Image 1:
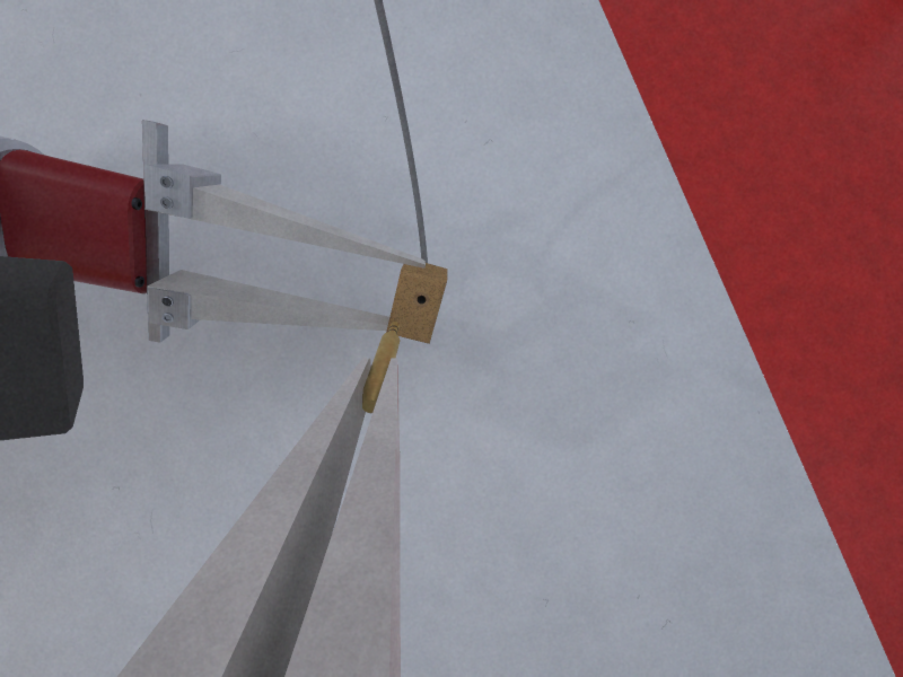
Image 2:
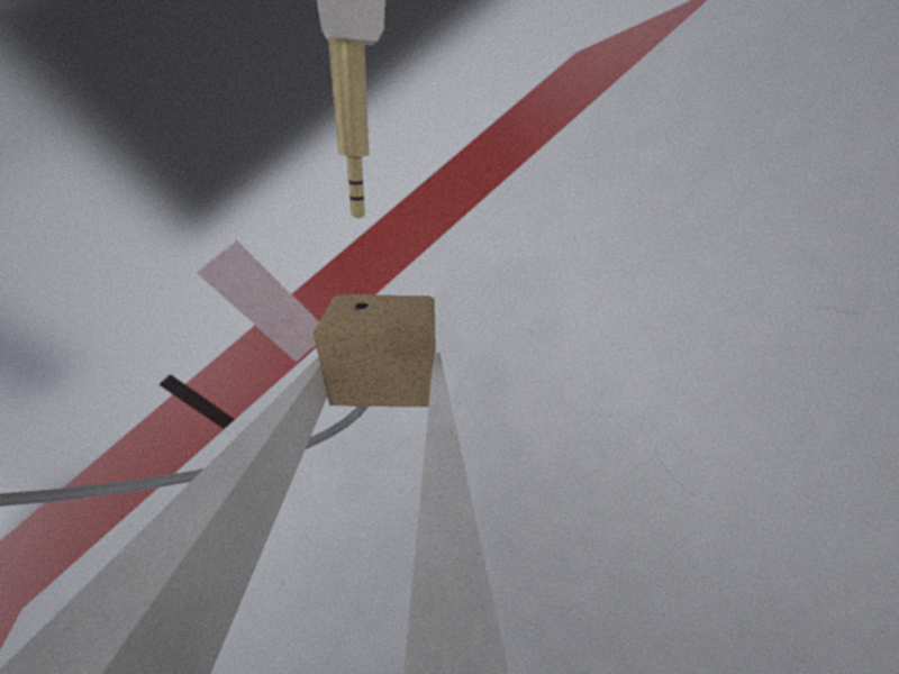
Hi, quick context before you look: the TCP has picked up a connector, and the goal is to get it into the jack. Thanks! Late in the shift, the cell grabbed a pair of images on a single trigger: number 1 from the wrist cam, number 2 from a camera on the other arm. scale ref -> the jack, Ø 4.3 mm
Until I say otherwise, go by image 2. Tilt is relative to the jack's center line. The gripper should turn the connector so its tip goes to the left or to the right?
So the tip goes to the right.
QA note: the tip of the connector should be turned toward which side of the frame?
Right
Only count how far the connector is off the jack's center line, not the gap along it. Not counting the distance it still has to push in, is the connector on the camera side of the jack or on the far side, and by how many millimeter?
On the camera side, 9 mm.
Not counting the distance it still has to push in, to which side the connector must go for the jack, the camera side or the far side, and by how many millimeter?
To the far side, 9 mm.
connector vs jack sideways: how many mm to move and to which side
2 mm, left
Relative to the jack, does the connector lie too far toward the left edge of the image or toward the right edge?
It lies too far toward the right edge.
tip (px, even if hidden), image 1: x=395, y=325
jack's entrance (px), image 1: x=421, y=299
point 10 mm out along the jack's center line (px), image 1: x=420, y=306
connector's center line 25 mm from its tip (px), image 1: x=386, y=354
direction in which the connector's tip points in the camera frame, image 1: [-0.01, -0.43, 0.90]
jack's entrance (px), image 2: x=361, y=306
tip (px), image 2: x=358, y=216
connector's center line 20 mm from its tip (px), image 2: x=352, y=124
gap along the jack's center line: 29 mm
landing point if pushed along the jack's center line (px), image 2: x=370, y=319
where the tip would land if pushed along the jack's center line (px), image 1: x=403, y=303
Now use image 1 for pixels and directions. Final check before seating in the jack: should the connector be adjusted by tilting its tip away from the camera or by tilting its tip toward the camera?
It should be adjusted by tilting its tip 3° away from the camera.
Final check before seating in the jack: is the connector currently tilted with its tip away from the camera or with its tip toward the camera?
It is tilted with its tip 3° toward the camera.
